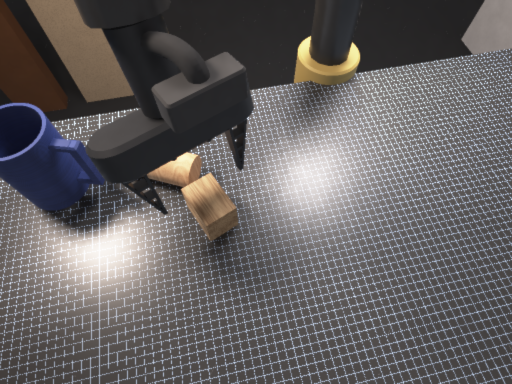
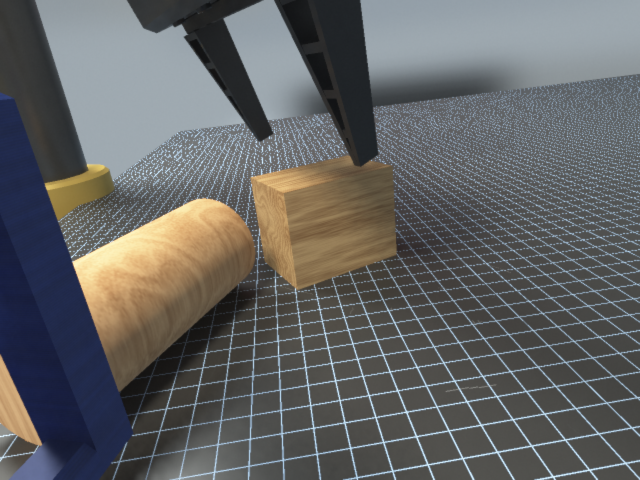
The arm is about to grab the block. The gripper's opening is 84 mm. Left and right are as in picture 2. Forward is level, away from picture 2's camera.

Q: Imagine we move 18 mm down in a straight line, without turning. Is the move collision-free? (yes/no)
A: yes
